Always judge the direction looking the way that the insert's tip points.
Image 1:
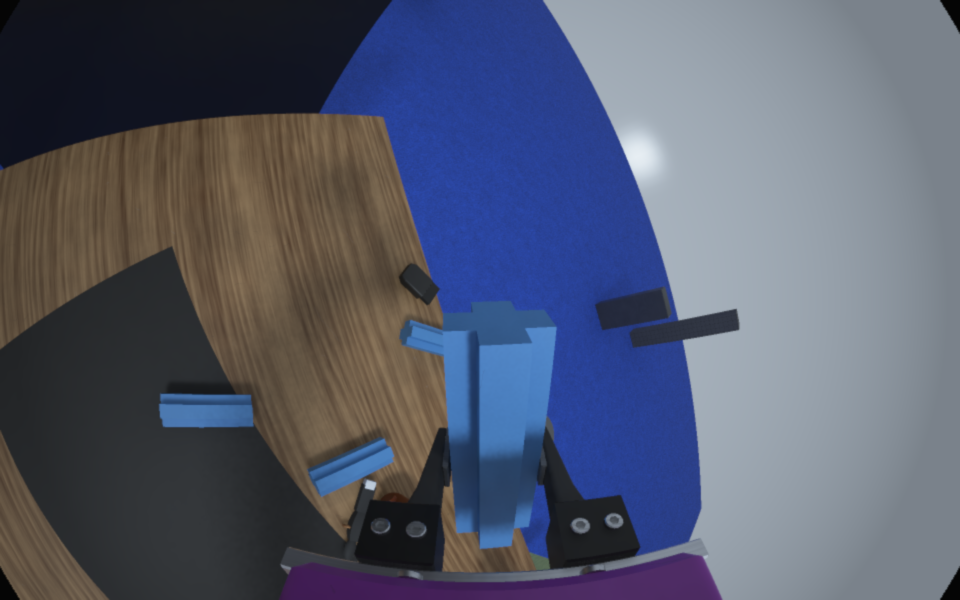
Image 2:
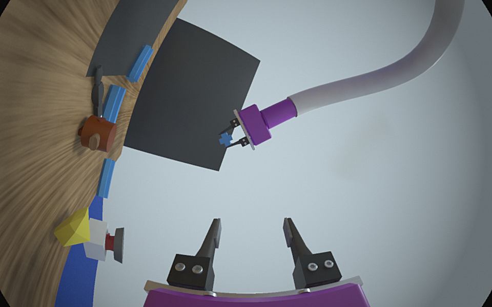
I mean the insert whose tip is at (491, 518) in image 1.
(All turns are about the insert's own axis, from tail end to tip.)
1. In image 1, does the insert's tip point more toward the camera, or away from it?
Away
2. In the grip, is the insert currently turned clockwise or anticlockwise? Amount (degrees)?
5.3° anticlockwise
